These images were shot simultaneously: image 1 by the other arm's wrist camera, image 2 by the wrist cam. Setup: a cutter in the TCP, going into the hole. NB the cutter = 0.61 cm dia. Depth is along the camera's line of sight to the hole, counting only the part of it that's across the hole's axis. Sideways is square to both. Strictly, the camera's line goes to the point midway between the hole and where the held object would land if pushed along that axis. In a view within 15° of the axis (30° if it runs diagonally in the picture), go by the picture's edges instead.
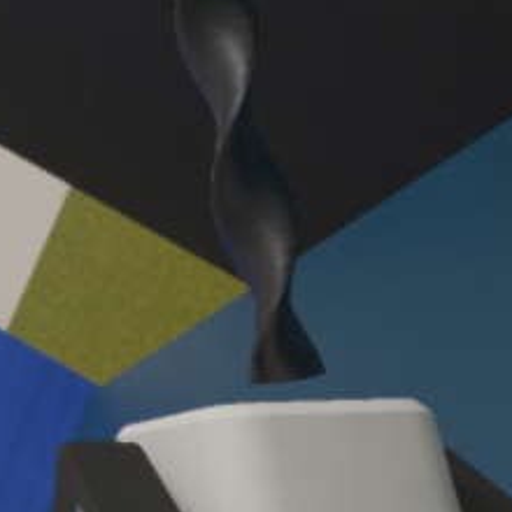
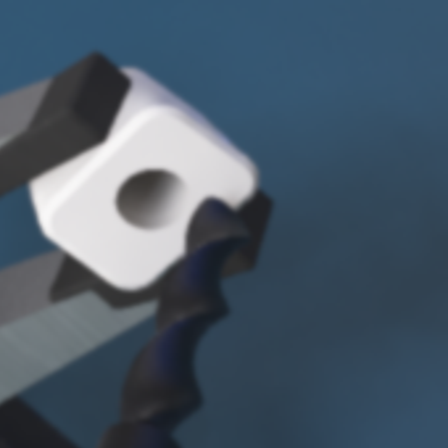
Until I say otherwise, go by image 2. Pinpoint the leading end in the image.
(224, 217)
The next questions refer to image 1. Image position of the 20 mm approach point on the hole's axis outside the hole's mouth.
(199, 168)
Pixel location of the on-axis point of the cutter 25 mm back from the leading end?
(225, 73)
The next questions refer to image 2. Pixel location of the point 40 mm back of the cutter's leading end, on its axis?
(150, 429)
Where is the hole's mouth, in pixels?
(152, 199)
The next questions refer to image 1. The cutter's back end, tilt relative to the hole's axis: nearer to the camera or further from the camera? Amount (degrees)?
nearer, 22°
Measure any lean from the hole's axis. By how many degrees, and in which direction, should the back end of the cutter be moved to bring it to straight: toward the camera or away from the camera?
22°, away from the camera
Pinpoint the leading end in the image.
(287, 377)
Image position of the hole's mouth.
(249, 416)
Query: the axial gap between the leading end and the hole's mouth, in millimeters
3.2 mm
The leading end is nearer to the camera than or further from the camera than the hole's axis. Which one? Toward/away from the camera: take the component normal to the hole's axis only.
further
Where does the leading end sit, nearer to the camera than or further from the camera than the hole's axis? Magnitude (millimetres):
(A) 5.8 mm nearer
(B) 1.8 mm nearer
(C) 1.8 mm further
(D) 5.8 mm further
D
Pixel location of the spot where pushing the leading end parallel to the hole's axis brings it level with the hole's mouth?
(296, 418)
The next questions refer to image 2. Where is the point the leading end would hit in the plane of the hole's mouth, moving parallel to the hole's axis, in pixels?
(216, 207)
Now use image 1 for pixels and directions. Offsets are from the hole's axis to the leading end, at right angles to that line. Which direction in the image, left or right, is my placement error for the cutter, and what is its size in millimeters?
Right, 3.2 mm
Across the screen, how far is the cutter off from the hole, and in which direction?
3.2 mm to the right
